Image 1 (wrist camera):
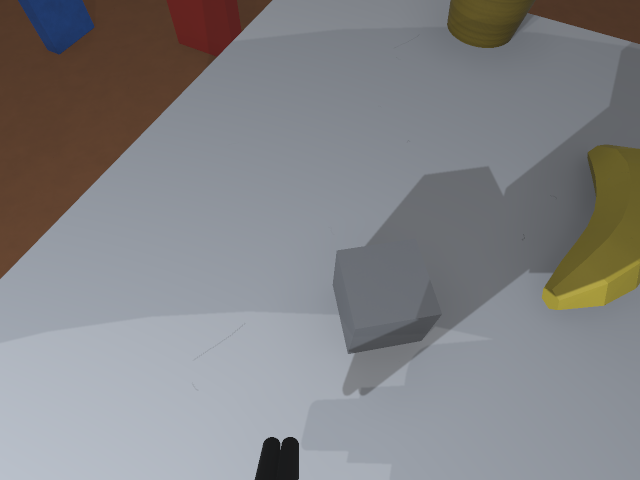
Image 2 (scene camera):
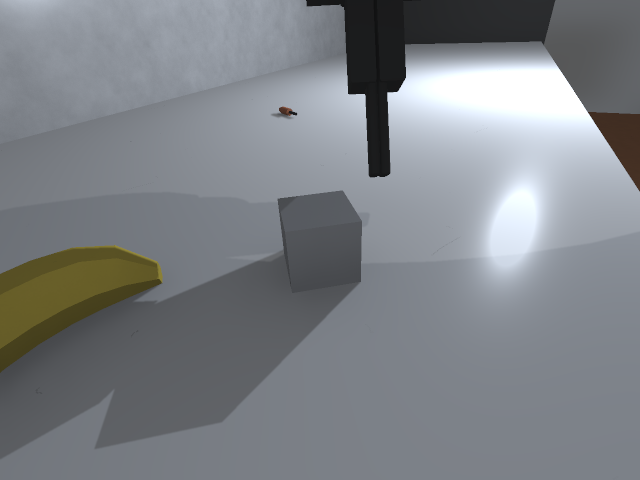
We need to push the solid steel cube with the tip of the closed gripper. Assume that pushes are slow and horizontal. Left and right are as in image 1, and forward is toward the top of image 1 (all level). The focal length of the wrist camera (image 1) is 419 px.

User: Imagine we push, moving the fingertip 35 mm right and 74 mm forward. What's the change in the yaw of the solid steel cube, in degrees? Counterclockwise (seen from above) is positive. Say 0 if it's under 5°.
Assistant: -10
